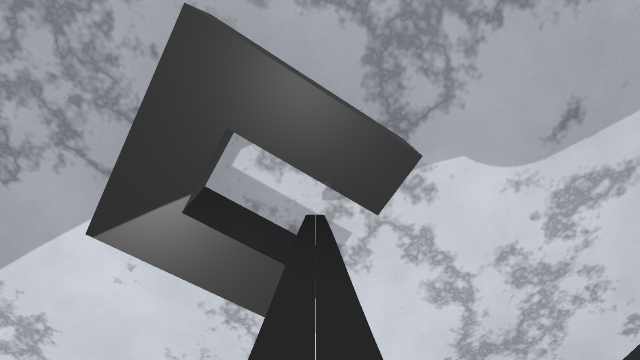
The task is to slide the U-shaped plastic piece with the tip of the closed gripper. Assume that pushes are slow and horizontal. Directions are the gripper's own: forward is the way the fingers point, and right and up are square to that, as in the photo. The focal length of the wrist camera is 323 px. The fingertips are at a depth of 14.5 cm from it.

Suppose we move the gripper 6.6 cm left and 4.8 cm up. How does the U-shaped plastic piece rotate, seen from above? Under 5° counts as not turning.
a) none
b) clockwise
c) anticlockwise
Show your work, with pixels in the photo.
The push goes from (315, 218) to (146, 108).
In the photo, it goes mostly left.
The center of mass is at (242, 176).
The push's line passes through the center of mass.
Pushing left, through the center of mass, slides it with almost no turn.
Answer: a

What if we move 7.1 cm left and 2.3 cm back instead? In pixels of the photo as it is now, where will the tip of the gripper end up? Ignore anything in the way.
(127, 246)
